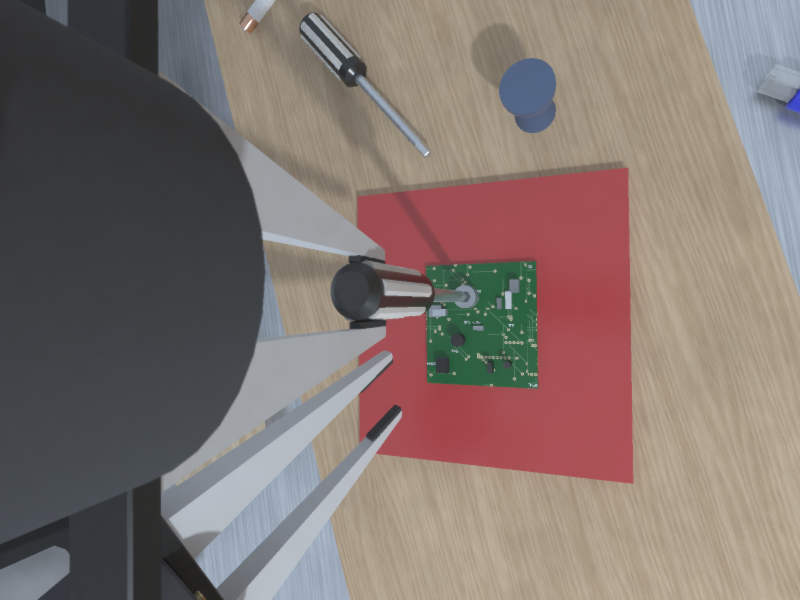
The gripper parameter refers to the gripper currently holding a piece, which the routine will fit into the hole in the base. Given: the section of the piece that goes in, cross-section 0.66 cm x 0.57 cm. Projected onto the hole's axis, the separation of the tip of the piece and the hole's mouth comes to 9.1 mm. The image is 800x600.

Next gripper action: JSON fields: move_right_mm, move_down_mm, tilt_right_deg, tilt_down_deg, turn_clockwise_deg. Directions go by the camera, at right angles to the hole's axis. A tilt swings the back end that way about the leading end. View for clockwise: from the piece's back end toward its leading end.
{"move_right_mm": -0.3, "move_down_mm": 0.0, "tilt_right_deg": 0, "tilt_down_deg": 0, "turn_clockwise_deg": 0}
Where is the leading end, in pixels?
(460, 296)
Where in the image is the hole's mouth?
(464, 296)
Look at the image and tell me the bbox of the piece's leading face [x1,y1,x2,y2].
[455, 291, 466, 301]
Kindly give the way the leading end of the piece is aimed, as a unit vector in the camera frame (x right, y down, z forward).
[0.37, 0.01, 0.93]
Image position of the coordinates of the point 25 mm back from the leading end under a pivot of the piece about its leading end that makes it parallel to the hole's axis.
(448, 295)
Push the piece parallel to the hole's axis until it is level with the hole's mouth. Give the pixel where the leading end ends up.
(464, 296)
